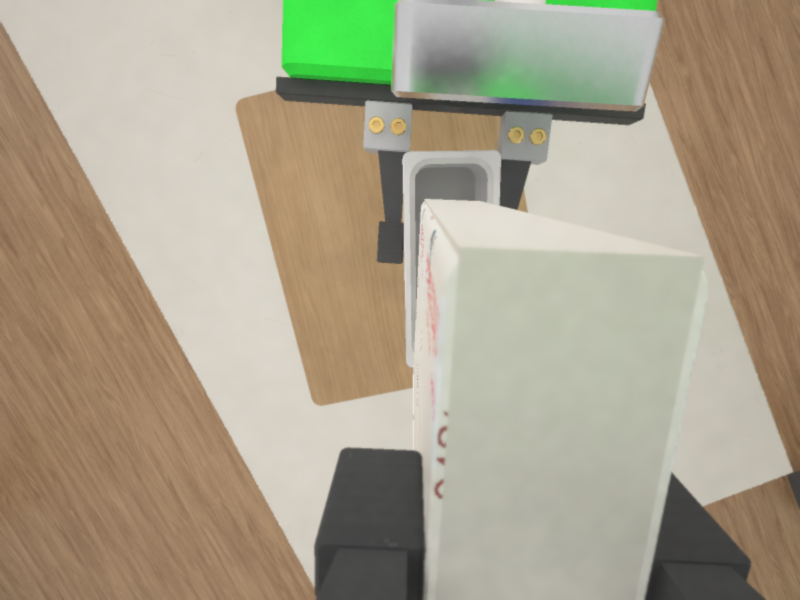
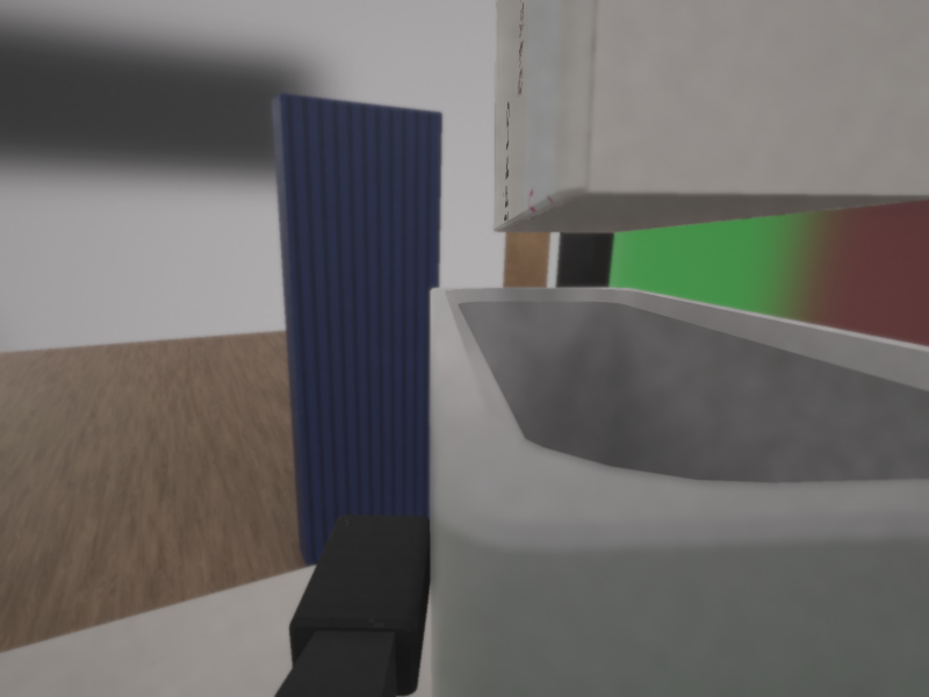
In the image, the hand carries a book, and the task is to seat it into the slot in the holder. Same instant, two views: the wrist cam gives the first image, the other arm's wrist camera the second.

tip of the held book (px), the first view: (446, 297)
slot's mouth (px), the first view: (450, 265)
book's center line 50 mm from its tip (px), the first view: (461, 348)
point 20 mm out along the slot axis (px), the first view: (456, 276)
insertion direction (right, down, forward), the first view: [0.02, -0.25, 0.97]
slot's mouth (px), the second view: (607, 316)
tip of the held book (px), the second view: (603, 223)
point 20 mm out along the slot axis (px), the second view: (620, 77)
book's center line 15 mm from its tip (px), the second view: (611, 67)
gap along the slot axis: 9 mm
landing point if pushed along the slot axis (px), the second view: (598, 305)
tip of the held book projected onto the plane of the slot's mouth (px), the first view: (444, 291)

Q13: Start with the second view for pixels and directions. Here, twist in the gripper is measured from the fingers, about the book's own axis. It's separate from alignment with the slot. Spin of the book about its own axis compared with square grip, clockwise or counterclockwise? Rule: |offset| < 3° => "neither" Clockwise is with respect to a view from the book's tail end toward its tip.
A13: neither

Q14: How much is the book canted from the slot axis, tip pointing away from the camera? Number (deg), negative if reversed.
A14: 0

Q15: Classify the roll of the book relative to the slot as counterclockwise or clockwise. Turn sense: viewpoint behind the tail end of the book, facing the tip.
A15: clockwise

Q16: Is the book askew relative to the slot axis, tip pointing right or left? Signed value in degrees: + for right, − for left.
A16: 0

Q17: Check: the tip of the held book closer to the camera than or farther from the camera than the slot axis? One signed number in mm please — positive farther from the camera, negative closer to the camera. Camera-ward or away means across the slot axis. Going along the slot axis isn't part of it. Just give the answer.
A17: 9

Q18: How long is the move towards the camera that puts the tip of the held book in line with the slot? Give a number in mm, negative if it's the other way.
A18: 9
